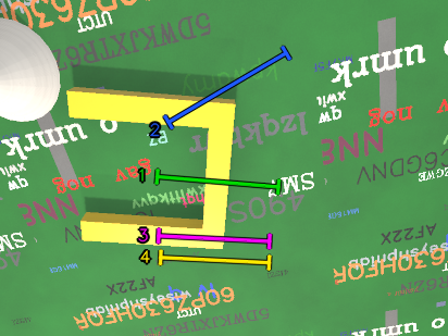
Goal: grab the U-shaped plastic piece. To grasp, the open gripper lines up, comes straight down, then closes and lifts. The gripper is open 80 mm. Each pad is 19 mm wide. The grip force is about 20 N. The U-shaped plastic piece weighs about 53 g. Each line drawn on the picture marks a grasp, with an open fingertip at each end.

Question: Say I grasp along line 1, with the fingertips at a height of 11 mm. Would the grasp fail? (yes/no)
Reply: no
